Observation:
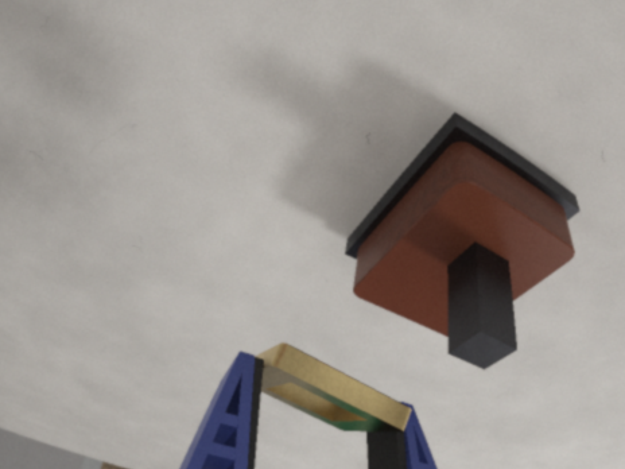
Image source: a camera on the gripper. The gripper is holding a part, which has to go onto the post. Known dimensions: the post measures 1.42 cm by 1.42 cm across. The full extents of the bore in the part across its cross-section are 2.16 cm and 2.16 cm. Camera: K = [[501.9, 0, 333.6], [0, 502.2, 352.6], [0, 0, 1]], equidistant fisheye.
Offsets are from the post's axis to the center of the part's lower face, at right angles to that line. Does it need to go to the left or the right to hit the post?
right

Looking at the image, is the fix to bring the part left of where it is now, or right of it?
The fix is to bring it right.

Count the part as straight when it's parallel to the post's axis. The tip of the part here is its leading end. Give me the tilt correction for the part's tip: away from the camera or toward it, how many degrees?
Away from the camera, 11°

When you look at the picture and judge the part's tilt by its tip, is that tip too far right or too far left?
The tip is too far right.

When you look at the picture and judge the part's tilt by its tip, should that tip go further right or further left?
The tip should go further left.

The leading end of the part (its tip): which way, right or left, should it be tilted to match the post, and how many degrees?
Left, 15°

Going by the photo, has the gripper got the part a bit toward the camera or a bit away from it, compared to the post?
A bit toward the camera, 6 mm.
